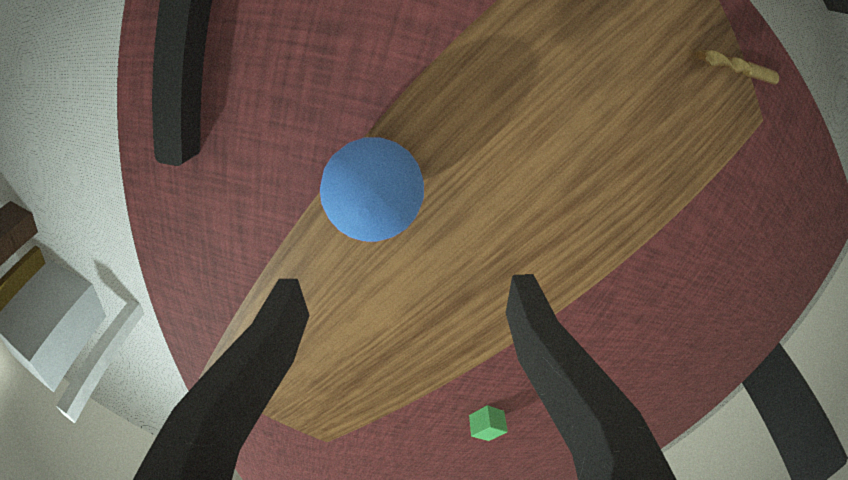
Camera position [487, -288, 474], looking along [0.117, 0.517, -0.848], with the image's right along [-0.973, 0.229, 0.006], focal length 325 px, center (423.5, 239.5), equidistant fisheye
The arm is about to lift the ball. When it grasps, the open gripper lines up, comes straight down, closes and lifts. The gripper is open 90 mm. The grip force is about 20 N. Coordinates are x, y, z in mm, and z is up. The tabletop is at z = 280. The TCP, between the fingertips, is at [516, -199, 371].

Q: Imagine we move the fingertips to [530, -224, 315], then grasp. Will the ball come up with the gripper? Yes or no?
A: Yes

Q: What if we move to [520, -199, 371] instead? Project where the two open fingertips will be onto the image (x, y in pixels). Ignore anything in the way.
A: [296, 299] and [499, 297]

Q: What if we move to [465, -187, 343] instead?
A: [421, 261] and [588, 255]

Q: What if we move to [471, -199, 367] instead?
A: [401, 274] and [598, 267]

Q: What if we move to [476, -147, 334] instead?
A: [419, 308] and [562, 301]

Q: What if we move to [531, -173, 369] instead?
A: [303, 334] and [480, 334]

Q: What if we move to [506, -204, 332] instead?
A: [337, 238] and [509, 234]

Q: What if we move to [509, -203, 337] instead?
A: [331, 246] and [506, 242]
